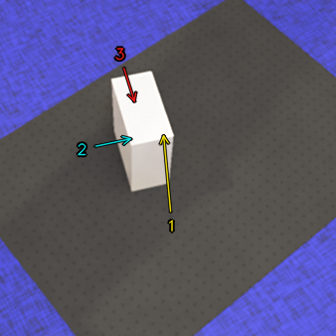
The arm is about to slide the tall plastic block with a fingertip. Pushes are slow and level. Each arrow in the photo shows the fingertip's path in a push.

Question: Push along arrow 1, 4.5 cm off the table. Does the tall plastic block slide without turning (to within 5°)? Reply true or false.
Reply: false
